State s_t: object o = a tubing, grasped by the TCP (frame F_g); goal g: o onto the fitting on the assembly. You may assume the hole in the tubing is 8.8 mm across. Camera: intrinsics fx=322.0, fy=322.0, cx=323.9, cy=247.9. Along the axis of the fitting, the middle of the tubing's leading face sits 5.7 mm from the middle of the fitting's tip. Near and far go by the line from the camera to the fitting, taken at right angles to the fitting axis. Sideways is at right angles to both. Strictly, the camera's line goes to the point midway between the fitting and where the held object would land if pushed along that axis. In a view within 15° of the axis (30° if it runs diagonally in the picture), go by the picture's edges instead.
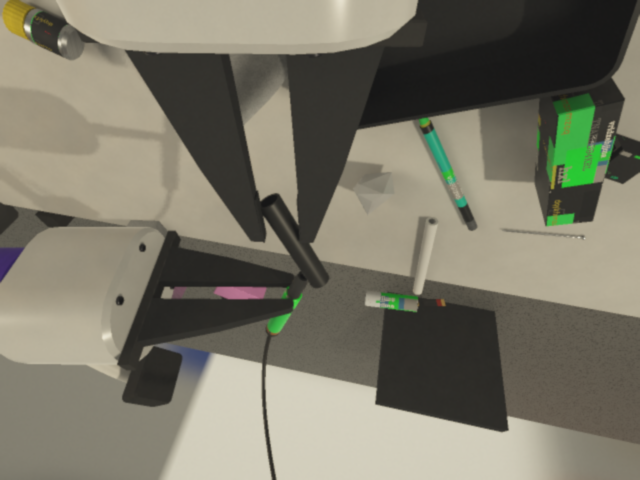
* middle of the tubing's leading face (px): [320, 280]
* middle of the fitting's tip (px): [303, 275]
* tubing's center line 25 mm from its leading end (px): [299, 247]
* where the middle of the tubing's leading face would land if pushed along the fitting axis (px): [316, 285]
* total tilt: 45°
